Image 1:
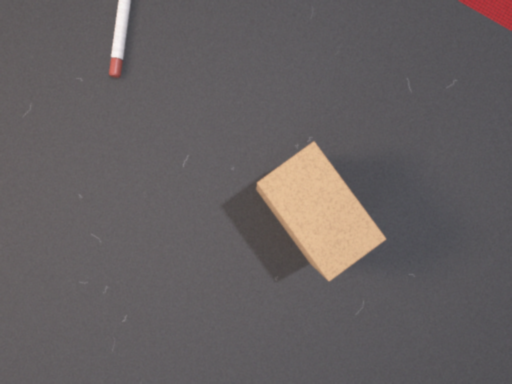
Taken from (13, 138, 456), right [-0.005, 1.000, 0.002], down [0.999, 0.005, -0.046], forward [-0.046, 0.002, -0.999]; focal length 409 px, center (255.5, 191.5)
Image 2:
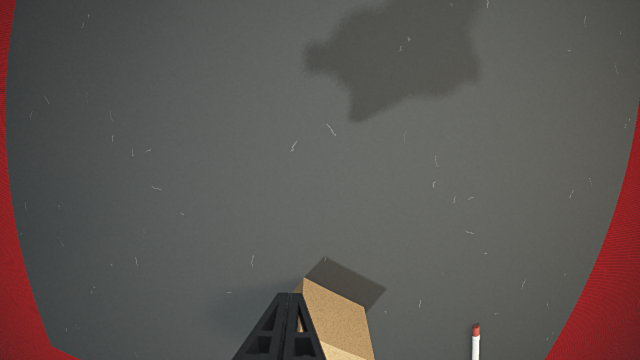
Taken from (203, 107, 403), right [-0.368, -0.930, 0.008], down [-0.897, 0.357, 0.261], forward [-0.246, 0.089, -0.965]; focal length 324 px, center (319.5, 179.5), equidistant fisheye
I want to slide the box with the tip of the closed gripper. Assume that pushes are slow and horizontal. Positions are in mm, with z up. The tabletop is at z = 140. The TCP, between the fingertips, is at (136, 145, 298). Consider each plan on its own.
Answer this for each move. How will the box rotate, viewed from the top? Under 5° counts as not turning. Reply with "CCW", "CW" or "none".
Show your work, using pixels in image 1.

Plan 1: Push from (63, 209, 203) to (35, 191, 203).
Center of mass: (312, 210)
Path: (370, 293) to (340, 246)
The line of the push goes through the center of mass.
That leaves almost no lever to turn it.
Answer: none

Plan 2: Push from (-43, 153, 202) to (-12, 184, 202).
Center of mass: (312, 210)
Path: (279, 120) to (329, 171)
Looking along the push, its line passes 22 mm left of the center of mass.
Pushing on the left turns it clockwise.
Answer: CW
